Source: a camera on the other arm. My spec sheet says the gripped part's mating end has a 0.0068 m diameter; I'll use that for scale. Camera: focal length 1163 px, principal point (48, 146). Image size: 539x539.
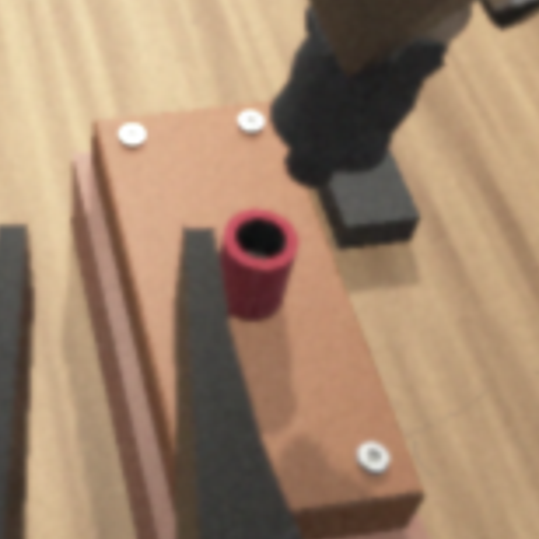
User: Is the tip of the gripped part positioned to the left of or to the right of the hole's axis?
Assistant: Right

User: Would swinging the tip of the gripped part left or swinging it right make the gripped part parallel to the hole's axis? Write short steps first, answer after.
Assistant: Tip at (305, 173)
10 mm back along its center line: (333, 119)
If it were straight, that would be at (318, 122)
The difference has a component of 13.7 px right
At about 7.98 px/mm, that's 13.7 / 7.98 = 1.7 mm
Its upper end leans asin(1.7 / 10) = 10° that way, so its tip points left
Answer: Right

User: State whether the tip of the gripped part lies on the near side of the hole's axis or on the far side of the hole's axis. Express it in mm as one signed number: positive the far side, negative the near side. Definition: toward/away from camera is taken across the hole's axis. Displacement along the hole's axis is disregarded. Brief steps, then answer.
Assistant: Tip at (305, 173), hole at (261, 238)
Gap along the axis ≈ 9.1 mm
Pushed straight in, it lands at (294, 214)
Its miss has a component of 31.0 px to the far side
Scale that way ≈ 5.59 px/mm
Offset = 31.0 / 5.59 = 5.5 mm
Answer: 5.5

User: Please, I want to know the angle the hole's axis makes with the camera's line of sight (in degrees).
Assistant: 38

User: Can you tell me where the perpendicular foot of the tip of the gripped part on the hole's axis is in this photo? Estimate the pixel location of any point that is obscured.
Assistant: (270, 196)

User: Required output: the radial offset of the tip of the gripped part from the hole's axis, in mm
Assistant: 6.6
